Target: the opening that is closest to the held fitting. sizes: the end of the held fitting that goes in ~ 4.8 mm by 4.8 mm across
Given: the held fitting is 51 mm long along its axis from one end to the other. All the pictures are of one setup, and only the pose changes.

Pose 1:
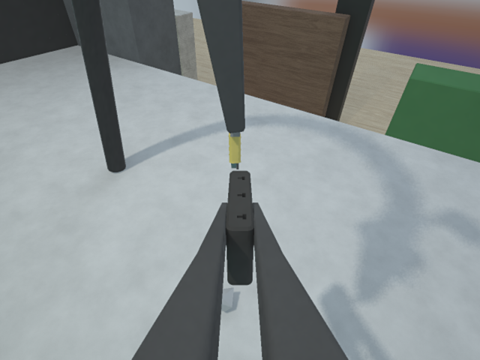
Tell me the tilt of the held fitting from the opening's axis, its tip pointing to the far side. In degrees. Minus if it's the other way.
0
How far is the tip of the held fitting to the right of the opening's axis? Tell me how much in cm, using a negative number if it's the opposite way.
-0.41
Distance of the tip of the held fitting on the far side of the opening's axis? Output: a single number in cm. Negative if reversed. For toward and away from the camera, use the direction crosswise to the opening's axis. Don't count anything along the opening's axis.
-0.04
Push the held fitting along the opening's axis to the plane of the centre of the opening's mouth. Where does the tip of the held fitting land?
(235, 195)
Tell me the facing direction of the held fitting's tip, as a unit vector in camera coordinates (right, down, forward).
[0.00, 0.89, 0.47]
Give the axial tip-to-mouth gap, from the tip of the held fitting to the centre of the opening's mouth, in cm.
2.02 cm

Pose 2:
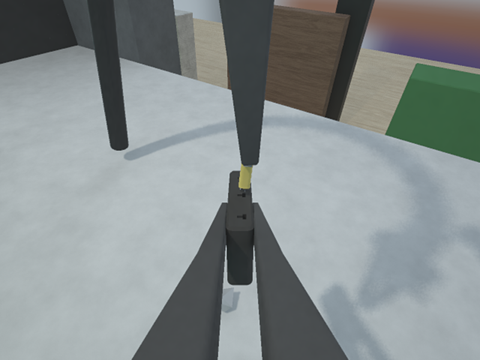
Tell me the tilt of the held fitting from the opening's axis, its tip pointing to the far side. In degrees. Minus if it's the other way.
+5
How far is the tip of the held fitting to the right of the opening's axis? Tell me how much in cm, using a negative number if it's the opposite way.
+0.13
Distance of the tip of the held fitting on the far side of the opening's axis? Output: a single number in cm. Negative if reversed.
+0.09
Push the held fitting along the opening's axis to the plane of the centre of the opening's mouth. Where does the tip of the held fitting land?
(243, 194)
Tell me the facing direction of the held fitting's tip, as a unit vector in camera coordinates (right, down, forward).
[-0.10, 0.83, 0.54]
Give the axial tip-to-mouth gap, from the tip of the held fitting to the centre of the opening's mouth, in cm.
0.24 cm
